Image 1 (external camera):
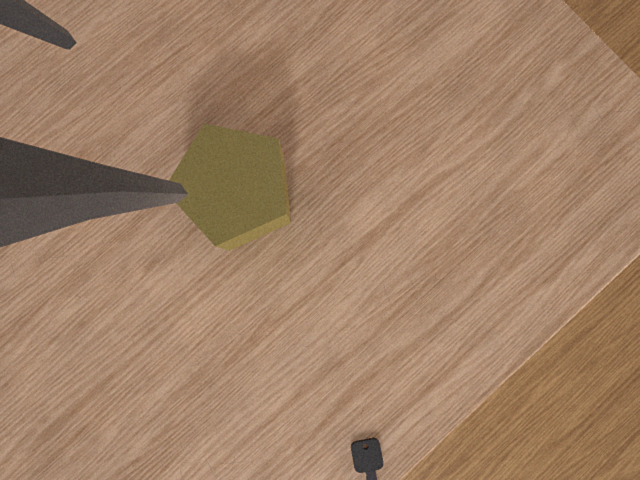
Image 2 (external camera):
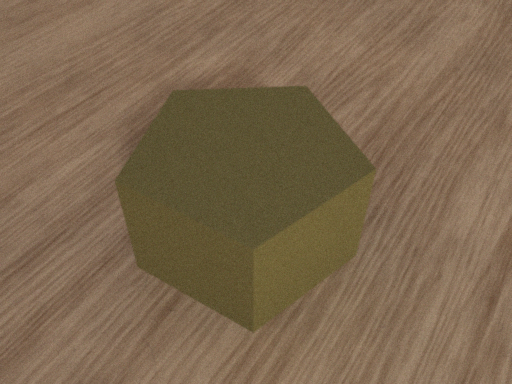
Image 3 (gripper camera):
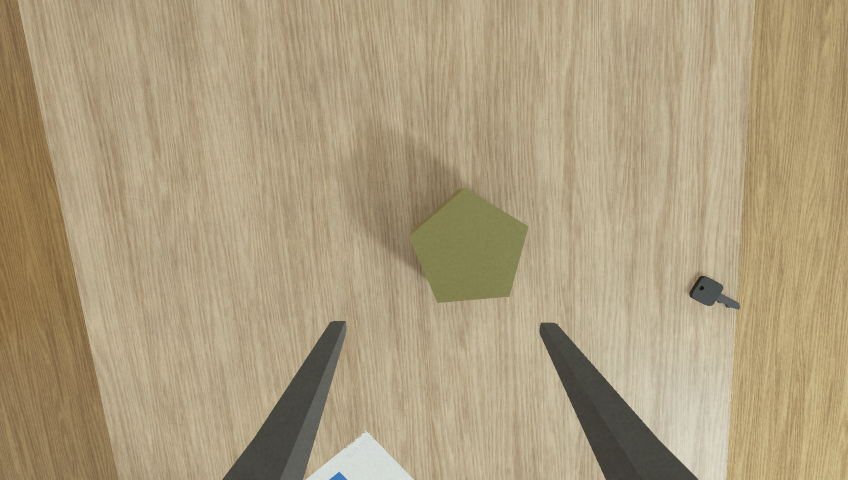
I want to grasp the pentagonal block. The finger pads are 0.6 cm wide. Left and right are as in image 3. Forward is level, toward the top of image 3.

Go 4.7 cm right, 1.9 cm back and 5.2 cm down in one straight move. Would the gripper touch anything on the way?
No
